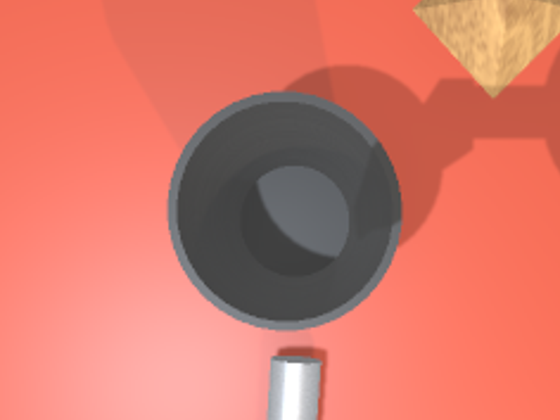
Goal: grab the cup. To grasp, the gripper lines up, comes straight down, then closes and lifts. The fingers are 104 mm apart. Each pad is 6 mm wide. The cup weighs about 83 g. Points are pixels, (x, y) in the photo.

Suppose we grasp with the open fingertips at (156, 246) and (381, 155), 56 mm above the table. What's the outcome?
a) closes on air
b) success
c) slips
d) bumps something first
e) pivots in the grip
b
